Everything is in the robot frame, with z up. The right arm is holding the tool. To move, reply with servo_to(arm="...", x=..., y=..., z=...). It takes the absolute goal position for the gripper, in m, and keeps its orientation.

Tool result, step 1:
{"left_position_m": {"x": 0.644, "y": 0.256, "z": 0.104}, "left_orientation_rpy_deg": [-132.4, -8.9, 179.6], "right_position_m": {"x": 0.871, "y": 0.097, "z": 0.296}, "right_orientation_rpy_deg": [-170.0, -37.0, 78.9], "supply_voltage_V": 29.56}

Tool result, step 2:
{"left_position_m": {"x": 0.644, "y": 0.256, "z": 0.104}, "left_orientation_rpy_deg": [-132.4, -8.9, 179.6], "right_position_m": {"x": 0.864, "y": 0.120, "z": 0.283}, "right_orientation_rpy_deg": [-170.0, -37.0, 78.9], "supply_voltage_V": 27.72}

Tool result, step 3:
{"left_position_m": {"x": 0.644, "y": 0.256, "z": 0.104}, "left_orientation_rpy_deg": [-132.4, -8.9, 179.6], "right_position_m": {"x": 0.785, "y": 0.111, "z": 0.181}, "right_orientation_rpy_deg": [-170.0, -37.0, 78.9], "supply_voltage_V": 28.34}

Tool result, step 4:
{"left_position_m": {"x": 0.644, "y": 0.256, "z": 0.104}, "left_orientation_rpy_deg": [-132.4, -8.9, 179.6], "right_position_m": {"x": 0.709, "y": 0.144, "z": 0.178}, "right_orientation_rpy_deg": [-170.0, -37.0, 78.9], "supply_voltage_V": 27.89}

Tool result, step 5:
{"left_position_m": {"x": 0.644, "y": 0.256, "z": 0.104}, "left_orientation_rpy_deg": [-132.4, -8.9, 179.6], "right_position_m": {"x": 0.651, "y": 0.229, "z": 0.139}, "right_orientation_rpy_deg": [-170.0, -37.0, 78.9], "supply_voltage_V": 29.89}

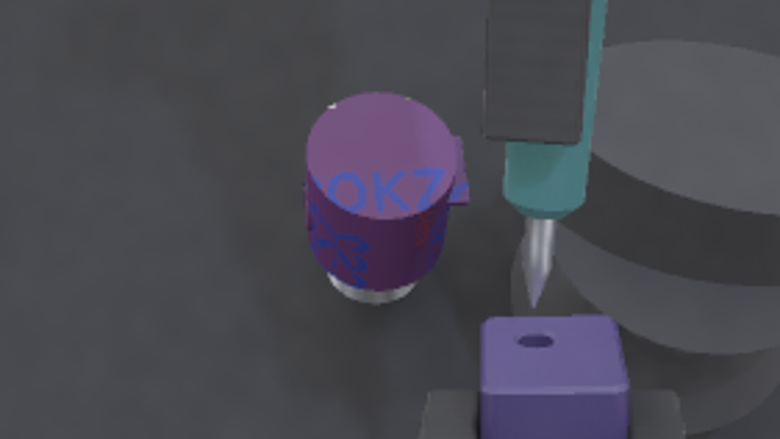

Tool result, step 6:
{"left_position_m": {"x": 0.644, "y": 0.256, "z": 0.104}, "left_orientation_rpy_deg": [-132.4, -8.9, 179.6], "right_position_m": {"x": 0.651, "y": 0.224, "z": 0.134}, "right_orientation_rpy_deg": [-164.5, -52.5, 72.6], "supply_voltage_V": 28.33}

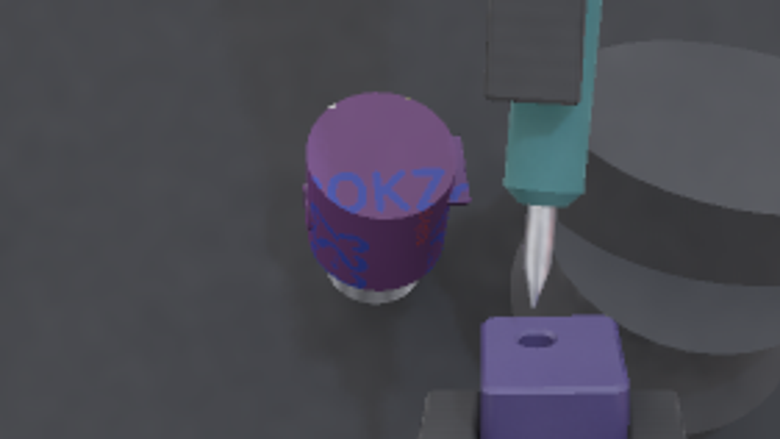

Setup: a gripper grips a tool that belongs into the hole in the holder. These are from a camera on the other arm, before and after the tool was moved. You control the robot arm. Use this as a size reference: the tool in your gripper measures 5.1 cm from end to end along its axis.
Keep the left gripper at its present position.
servo_to(arm="left", x=0.644, y=0.256, z=0.104)
